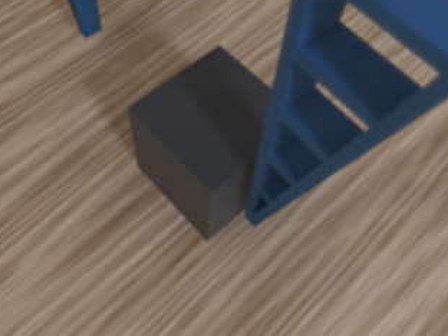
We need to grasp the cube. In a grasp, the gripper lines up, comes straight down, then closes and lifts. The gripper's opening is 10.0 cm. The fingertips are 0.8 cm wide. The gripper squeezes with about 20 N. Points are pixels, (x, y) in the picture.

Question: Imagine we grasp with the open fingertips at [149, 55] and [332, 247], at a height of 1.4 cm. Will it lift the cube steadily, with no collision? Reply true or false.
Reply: true
